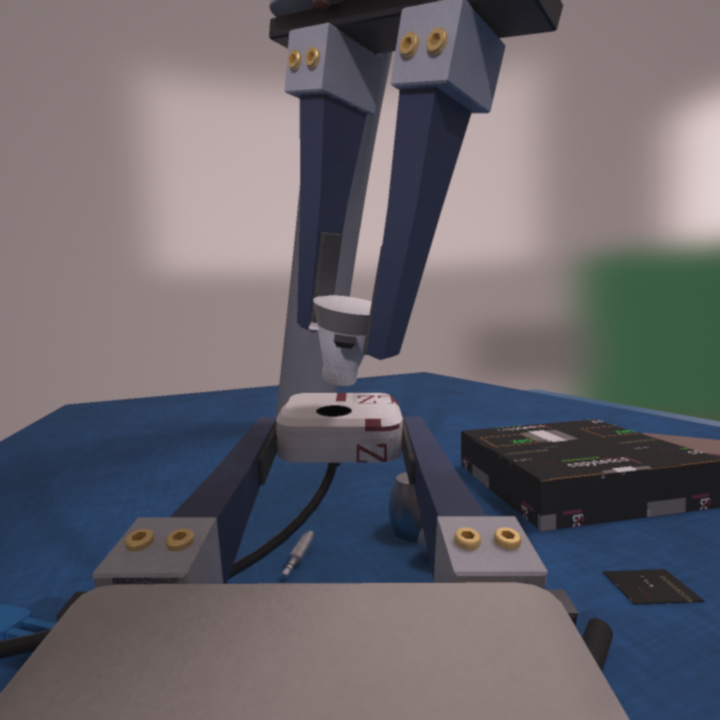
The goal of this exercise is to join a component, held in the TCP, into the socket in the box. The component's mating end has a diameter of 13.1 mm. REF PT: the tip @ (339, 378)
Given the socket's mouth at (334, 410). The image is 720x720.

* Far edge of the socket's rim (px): (334, 405)
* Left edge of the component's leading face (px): (322, 377)
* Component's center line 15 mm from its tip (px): (344, 341)
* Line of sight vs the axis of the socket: 71°
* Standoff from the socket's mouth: 11.9 mm
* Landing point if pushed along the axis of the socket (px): (339, 408)
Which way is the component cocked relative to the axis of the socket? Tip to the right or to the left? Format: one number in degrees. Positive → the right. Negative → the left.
-8
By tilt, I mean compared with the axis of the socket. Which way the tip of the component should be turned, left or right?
It should be turned to the right.
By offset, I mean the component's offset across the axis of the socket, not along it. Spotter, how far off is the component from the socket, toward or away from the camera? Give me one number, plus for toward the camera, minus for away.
-2.0 mm
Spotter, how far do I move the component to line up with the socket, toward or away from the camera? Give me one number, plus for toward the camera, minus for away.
+2.0 mm
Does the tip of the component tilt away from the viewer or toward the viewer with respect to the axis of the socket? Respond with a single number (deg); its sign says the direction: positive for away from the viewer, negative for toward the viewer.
9
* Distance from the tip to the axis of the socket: 2.9 mm
